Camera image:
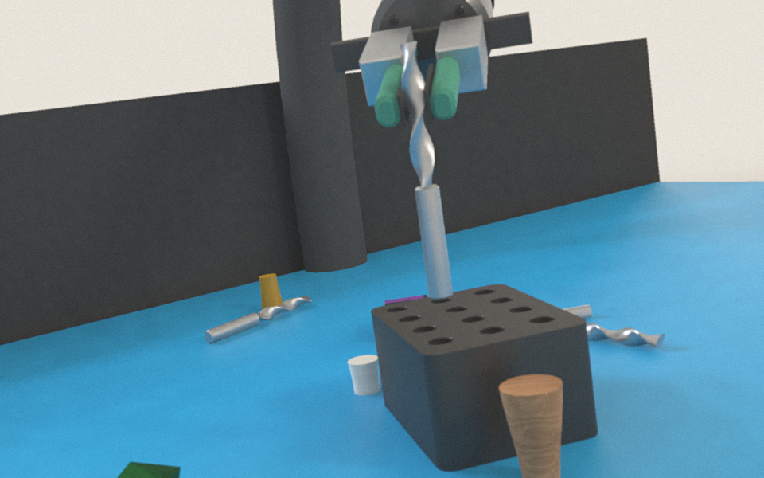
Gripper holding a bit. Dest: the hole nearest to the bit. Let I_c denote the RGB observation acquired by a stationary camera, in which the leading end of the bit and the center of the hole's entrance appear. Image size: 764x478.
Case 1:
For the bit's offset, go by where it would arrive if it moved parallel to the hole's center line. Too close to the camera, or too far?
Too far.
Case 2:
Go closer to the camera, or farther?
Closer.
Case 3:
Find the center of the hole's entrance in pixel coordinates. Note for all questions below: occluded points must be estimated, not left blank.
(440, 340)
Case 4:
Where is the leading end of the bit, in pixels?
(441, 297)
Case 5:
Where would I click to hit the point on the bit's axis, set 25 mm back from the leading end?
(433, 242)
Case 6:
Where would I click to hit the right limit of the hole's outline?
(452, 339)
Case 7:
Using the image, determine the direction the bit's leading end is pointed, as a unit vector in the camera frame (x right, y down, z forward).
[0.14, 0.98, 0.15]
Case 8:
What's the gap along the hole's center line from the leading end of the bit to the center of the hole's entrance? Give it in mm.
18.5 mm
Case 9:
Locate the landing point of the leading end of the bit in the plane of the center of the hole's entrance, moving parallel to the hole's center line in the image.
(446, 337)
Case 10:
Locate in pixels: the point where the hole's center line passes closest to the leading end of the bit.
(434, 300)
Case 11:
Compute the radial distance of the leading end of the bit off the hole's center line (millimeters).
4.8
